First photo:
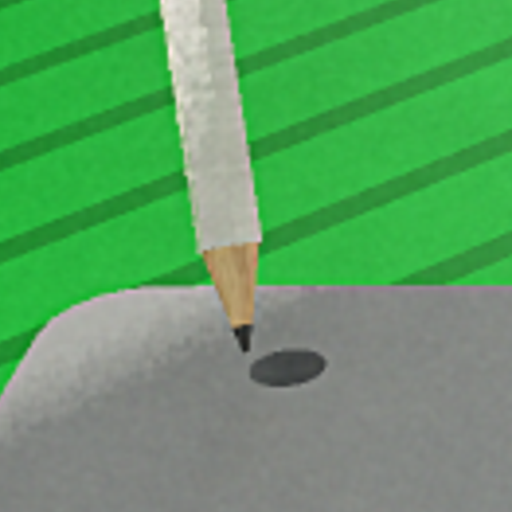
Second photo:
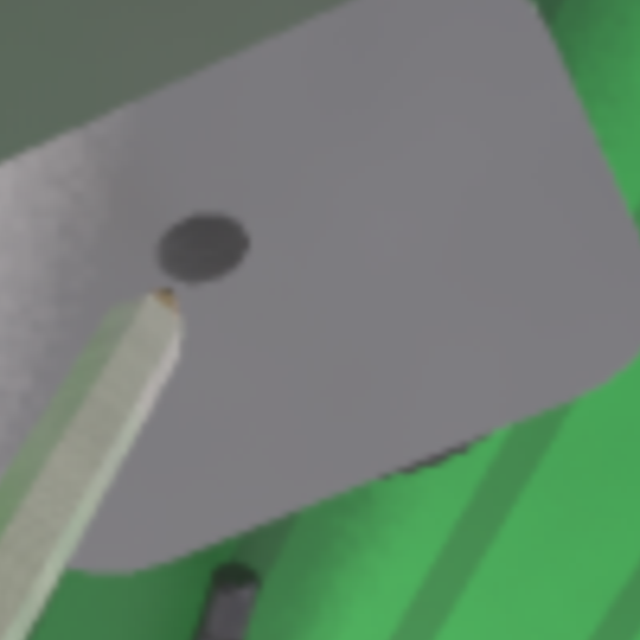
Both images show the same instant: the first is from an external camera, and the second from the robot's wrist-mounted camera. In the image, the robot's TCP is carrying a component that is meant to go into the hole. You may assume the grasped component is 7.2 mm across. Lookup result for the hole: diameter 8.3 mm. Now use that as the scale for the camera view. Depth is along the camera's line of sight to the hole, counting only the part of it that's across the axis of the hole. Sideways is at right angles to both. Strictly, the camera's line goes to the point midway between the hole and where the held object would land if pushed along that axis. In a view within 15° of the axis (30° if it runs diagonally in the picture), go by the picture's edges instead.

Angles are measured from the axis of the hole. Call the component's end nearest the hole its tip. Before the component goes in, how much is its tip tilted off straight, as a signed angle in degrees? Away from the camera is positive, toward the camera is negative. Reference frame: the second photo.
+27°

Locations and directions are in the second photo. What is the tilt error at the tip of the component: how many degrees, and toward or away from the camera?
27° away from the camera

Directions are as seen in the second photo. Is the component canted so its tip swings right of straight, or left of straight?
Right

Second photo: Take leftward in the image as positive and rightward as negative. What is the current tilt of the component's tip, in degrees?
-16°

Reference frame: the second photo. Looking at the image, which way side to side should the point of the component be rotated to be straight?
Left

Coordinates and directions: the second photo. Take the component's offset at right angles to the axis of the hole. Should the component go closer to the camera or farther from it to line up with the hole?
Closer

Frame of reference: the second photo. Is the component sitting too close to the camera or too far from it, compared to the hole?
Too far

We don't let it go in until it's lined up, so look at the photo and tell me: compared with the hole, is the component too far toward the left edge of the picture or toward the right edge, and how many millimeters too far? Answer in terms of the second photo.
Toward the left edge, 3.8 mm

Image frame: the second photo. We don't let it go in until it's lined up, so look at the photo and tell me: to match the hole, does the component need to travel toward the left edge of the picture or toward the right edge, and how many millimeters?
Toward the right edge, 3.8 mm

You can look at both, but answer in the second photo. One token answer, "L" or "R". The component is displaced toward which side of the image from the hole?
L
